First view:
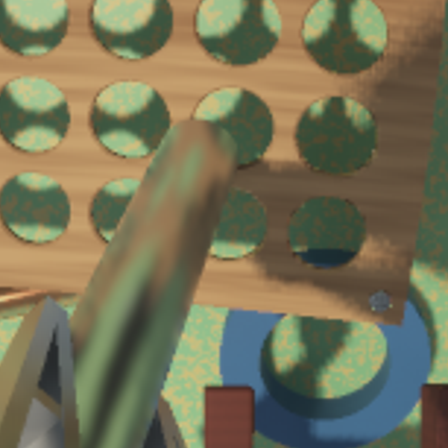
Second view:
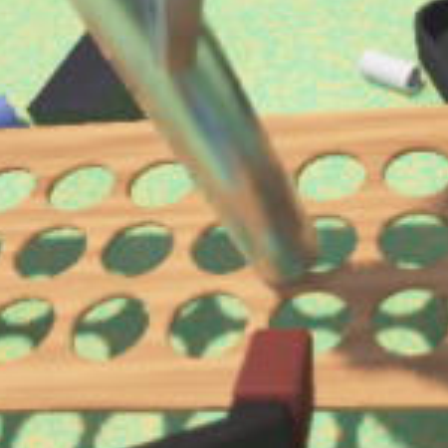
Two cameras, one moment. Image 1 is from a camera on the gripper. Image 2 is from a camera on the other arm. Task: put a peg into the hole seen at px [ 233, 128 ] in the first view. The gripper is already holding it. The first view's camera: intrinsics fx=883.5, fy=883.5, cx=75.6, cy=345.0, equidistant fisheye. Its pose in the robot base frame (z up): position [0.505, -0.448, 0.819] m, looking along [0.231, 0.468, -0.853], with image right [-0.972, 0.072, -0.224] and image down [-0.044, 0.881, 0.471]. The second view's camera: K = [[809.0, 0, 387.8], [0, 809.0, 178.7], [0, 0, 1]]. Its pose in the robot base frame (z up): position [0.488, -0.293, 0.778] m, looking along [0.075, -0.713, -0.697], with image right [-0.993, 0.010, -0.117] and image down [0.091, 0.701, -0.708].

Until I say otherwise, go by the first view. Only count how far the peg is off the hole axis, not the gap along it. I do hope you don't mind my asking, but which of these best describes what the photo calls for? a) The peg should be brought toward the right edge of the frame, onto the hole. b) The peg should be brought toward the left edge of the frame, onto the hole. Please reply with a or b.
a
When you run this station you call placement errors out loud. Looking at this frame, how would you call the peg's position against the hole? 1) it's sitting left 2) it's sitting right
1
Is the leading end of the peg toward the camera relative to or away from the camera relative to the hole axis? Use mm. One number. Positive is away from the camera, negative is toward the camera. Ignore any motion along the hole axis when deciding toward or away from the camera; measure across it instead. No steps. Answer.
6
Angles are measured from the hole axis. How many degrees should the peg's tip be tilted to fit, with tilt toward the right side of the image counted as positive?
-2°
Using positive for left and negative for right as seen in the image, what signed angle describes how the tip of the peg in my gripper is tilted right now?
-2°
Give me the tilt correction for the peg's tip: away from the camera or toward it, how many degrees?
Away from the camera, 11°
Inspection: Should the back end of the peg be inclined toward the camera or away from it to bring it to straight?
The back end should be inclined 11° toward the camera.
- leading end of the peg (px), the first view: (199, 155)
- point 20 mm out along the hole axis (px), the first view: (226, 156)
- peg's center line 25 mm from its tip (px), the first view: (172, 218)
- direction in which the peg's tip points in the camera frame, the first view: [0.29, -0.60, 0.74]
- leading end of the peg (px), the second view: (285, 249)
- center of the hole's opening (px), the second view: (320, 240)
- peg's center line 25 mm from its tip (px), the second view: (243, 179)
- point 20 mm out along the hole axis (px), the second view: (302, 172)
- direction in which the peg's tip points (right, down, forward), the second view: [0.20, 0.57, 0.79]
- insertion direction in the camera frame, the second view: [0.12, 0.71, 0.70]
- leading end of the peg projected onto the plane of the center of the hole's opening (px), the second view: (288, 259)
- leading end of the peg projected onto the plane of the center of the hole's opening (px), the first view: (201, 150)
